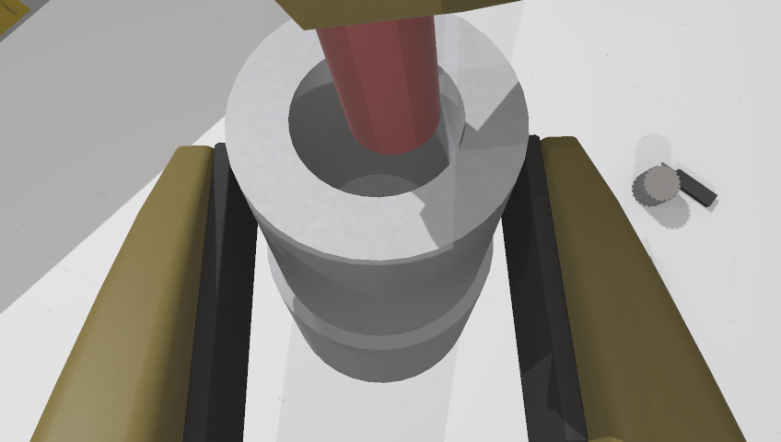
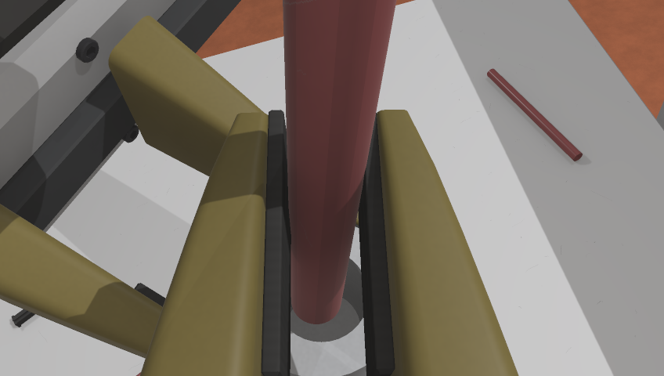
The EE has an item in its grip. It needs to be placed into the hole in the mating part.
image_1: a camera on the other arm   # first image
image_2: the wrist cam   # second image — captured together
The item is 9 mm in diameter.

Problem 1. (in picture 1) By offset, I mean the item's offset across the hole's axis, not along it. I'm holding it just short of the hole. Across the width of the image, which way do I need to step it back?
To the left.

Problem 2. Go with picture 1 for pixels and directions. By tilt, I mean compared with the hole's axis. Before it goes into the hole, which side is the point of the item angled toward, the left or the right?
It's angled toward the right.

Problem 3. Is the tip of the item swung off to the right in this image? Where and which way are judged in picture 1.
Yes.
